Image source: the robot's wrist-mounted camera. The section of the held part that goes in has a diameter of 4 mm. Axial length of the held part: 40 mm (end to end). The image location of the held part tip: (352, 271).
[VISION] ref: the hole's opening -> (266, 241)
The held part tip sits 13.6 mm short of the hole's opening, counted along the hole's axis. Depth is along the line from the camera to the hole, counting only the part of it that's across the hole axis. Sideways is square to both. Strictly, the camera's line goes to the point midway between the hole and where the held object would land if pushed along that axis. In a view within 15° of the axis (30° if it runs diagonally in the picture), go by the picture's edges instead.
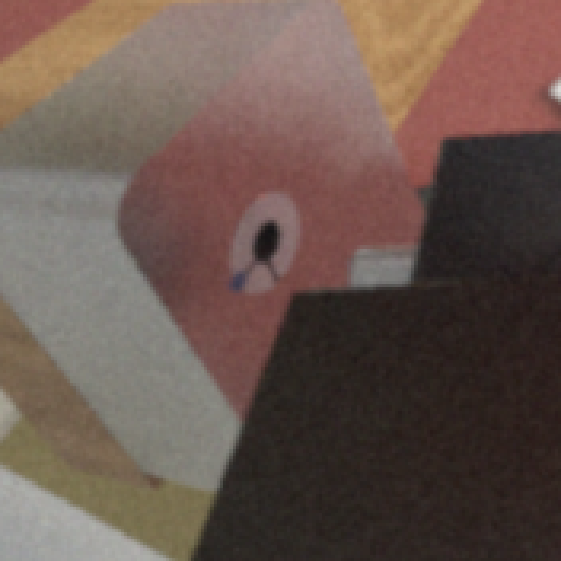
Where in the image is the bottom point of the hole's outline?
(261, 264)
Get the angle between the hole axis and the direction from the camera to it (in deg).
50 degrees
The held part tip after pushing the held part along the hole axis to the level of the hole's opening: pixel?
(248, 258)
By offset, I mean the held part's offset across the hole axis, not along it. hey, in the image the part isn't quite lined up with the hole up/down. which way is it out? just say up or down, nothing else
down
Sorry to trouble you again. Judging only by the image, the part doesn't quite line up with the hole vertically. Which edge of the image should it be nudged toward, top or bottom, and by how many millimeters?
Top, 1.9 mm
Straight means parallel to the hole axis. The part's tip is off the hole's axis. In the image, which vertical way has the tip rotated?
Down
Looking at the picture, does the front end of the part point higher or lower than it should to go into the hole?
lower
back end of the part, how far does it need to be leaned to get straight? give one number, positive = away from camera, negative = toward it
-15°
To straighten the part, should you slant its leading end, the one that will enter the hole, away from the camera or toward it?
away
